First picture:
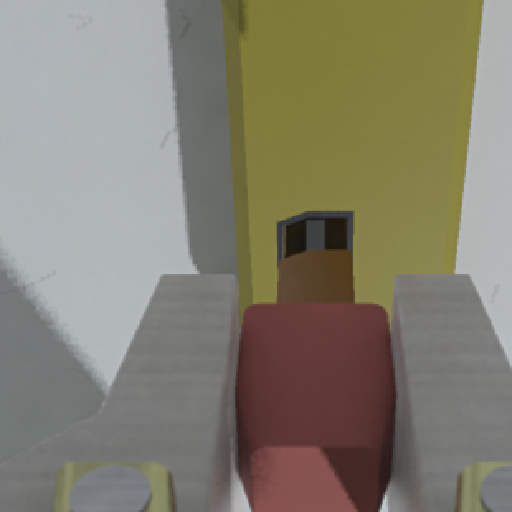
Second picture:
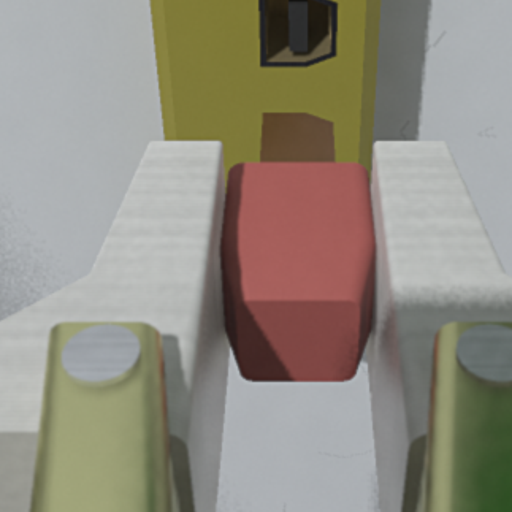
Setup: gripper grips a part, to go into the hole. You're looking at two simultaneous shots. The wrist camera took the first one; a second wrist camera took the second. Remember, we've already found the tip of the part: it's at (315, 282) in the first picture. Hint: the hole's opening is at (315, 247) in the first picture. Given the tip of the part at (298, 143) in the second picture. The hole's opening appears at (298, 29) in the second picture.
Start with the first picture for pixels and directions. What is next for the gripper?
Shift the part 5.4 mm to the far side. Then guide it straight in.

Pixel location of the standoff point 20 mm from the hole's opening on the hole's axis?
(315, 350)

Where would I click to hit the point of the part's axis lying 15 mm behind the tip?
(315, 375)

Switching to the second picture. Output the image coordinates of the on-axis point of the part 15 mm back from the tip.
(298, 232)

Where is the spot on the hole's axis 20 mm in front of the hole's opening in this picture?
(298, 120)

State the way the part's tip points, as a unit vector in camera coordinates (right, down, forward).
[0.00, -0.60, 0.80]

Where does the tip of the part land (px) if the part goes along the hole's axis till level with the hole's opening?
(298, 71)

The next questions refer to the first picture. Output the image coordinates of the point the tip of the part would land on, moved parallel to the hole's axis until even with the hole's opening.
(315, 207)

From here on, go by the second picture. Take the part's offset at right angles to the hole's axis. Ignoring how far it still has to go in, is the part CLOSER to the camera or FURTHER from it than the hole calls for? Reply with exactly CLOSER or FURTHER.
FURTHER
